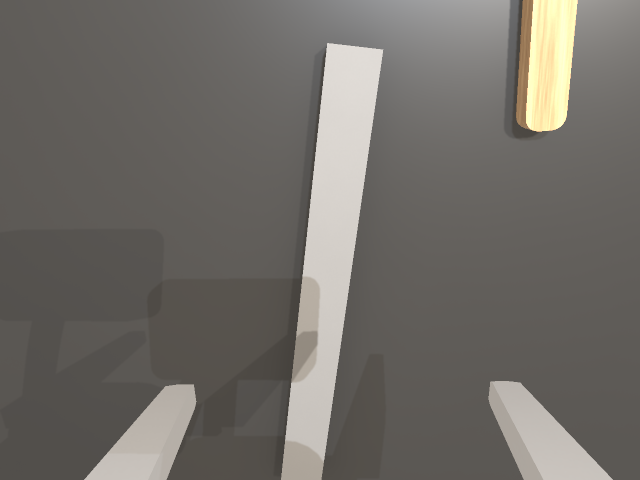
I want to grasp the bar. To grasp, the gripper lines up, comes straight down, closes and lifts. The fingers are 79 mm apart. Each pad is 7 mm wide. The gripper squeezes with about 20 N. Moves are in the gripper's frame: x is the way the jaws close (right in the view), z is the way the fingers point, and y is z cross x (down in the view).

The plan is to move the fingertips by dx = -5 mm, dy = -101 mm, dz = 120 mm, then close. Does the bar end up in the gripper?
No

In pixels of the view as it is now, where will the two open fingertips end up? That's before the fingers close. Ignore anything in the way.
[232, 26] and [413, 19]

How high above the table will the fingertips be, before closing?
7 mm
